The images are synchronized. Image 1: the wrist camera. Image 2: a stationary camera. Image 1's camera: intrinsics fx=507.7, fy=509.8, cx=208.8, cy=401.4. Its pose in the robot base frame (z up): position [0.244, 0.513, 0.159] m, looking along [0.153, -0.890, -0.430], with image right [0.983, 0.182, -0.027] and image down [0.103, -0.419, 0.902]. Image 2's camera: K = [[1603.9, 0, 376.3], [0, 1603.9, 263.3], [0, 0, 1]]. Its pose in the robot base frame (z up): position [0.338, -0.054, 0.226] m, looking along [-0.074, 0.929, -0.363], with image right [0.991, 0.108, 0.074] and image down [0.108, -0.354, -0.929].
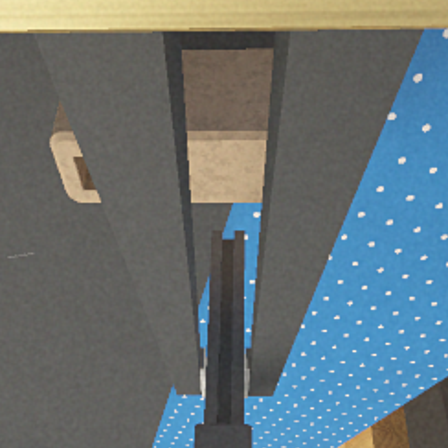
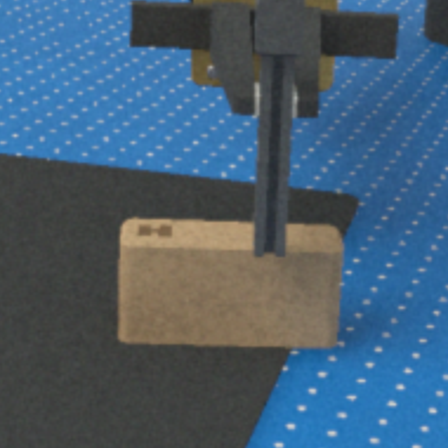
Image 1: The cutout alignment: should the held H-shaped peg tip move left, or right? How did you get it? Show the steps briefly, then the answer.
Tip at (228, 241), cutout at (97, 174)
Gap along the axis ≈ 2.4 mm
Pushed straight in, it lands at (228, 234)
Its miss has a component of 134.5 px right
Scale that way ≈ 3.54 px/mm
Offset = 134.5 / 3.54 = 38.0 mm
So: left

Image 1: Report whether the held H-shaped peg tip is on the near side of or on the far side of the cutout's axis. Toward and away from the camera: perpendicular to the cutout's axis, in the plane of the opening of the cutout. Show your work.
Image 1: tip at (228, 241), cutout at (97, 174)
Image 2: tip at (268, 251), cutout at (155, 230)
Let g be the gap along the axis, d the offset away from image 1's camera, and s the offset to the right in image 1
s ≈ 38.0 mm
In image 1 it looks 7.9 mm out along the axis: 0.67 g + 0.73 d - 0.14 s = 7.9
In image 2 it looks -5.7 mm out along the axis: 0.94 g - 0.34 d - 0.06 s = -5.7
Solving: g = 2.2 mm, d = 16.1 mm
So: far side

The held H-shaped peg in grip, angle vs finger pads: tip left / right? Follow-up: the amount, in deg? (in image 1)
0°
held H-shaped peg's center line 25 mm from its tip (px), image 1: (226, 309)
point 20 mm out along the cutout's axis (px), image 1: (88, 231)
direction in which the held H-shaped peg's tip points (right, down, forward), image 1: [0.03, -0.90, 0.44]
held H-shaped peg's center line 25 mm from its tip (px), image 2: (272, 173)
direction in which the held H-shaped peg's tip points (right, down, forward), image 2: [-0.07, 0.93, 0.35]
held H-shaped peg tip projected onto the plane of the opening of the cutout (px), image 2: (268, 259)

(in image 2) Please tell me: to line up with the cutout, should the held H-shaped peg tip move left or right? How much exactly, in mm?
left, 35.3 mm
